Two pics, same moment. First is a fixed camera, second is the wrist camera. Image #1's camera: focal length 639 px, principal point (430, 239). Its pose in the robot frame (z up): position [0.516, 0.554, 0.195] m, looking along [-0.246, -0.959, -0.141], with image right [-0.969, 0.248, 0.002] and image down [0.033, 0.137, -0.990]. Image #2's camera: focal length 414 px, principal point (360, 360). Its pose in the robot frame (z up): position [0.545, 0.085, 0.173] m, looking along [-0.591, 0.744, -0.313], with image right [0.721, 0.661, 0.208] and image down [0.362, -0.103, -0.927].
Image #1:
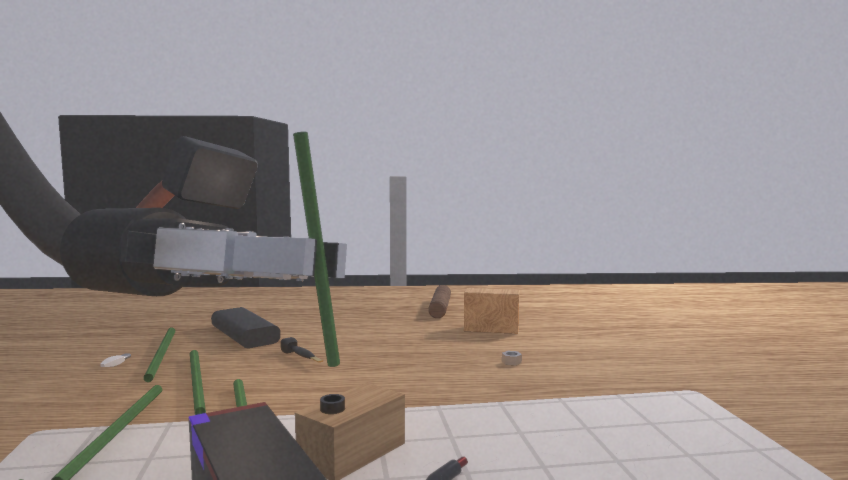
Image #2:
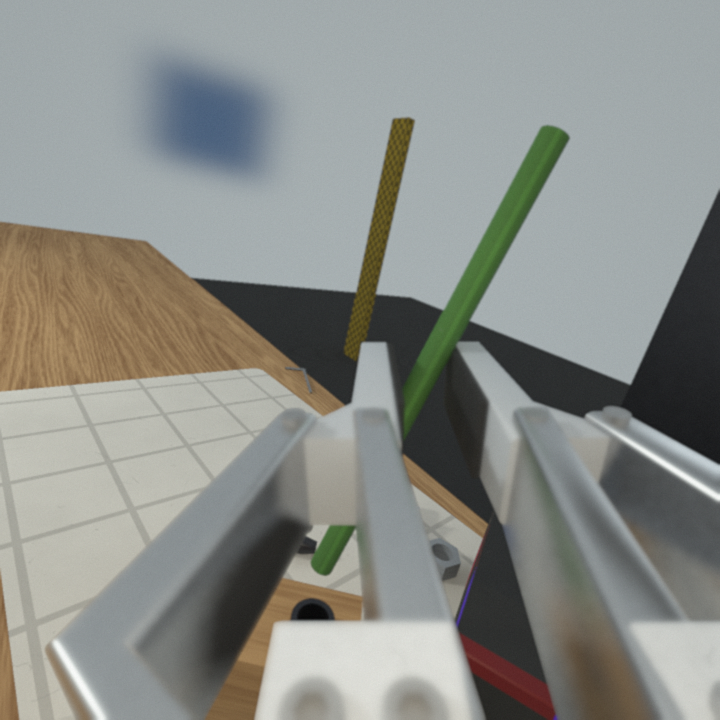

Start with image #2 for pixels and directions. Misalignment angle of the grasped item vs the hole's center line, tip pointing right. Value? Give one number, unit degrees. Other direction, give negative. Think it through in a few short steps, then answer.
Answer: Tip at (321, 566)
50 mm back along its center line: (389, 440)
If it were straight, that would be at (351, 434)
The difference has a component of 38.3 px right
At about 3.35 px/mm, that's 38.3 / 3.35 = 11.4 mm
Its rear end leans asin(11.4 / 50) = 13° that way, so its tip points left
Answer: -13

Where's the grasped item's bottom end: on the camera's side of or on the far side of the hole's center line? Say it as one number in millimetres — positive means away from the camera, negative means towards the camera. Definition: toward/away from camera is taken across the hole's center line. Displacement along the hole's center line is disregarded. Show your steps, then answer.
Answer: Image #2: tip at (321, 566), hole at (313, 617)
Image #1: tip at (333, 363), hole at (332, 398)
Let g be the gap along the axis, d the offset away from image #2's camera, and s the offset to the right in image #2
s ≈ -1.2 mm
In image #2 it looks 14.6 mm out along the axis: 0.64 g + 0.77 d = 14.6
In image #1 it looks 20.9 mm out along the axis: 0.93 g - 0.28 d - 0.25 s = 20.9
Solving: g = 22.3 mm, d = 0.4 mm
Answer: 0.4

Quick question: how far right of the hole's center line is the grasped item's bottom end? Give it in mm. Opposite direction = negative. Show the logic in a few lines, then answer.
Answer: Tip at (321, 566), hole at (313, 617)
Gap along the axis ≈ 22.3 mm
Pushed straight in, it lands at (309, 615)
Its miss has a component of 3.6 px left
Scale that way ≈ 2.88 px/mm
Offset = 3.6 / 2.88 = 1.2 mm
Answer: -1.2

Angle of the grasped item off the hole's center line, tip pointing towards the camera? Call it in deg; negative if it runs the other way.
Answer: 6
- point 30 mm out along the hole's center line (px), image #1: (331, 351)
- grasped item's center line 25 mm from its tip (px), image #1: (328, 328)
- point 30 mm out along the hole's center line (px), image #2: (329, 549)
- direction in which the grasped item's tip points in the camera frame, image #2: [-0.43, 0.87, 0.22]
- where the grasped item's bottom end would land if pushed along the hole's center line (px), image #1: (334, 398)

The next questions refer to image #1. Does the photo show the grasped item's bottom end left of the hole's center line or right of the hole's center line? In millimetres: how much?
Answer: 1.3 mm right

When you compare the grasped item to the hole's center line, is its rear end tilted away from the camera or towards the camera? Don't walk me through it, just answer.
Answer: towards

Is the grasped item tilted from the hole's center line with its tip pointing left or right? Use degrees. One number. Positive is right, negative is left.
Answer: 6
